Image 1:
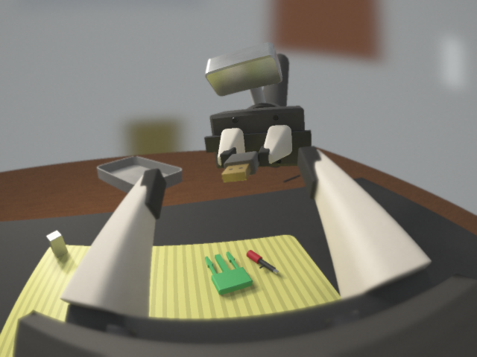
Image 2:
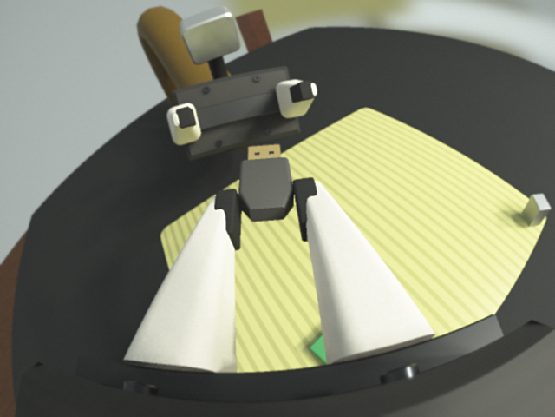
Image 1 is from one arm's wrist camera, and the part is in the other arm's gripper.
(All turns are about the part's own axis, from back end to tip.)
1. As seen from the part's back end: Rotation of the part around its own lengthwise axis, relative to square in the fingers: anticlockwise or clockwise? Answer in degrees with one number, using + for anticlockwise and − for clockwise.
-5.0

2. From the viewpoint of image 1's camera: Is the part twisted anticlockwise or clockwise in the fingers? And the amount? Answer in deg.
5.0° anticlockwise

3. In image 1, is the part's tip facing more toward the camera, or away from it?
toward
